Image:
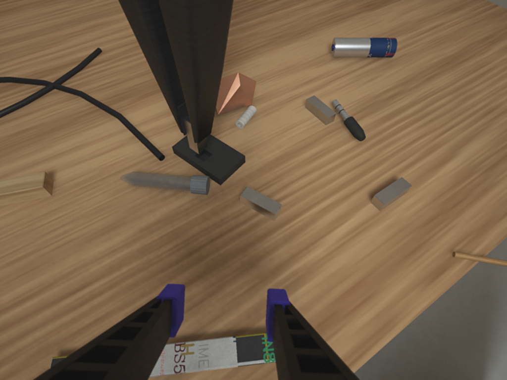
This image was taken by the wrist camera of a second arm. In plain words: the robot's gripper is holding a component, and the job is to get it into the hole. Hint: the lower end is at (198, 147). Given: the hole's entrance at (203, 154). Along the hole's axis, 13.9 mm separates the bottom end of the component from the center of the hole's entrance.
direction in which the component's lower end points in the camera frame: [-0.02, 0.55, 0.83]
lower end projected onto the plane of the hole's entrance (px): (201, 158)

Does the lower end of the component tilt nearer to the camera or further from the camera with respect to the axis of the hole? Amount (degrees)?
Hard to tell from this view: somewhere between 11° nearer and 18° further. I'd look again from closer, or from another side.

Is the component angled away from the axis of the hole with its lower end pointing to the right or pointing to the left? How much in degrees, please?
Can't tell exactly from this view: somewhere between 15° left and 14° right. I'd look again from closer, or from another side.
